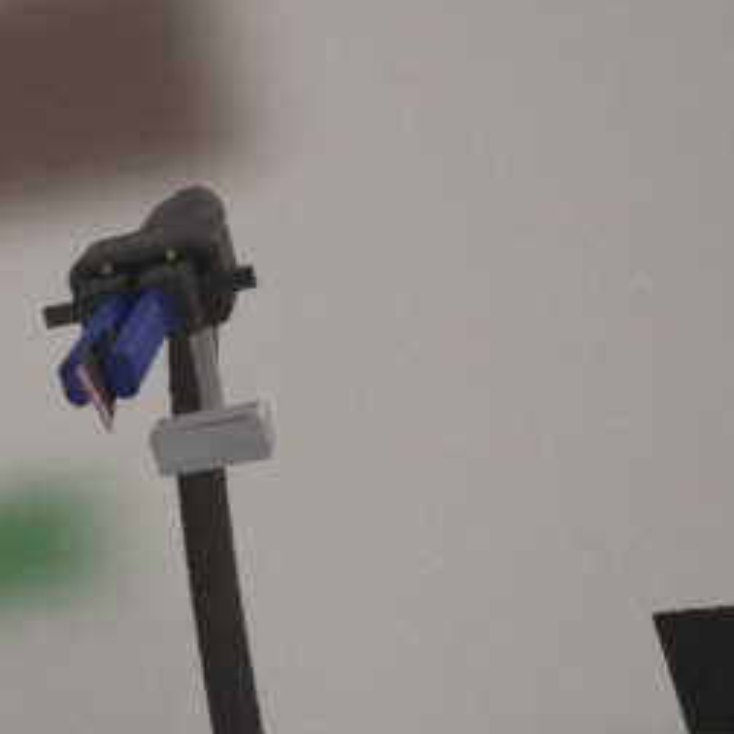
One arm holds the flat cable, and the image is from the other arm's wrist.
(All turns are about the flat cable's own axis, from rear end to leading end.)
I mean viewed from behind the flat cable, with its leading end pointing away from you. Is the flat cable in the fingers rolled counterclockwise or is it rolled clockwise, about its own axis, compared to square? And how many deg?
Clockwise, 11°
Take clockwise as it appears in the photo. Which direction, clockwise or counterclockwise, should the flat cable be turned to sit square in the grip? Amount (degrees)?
Clockwise, 11°
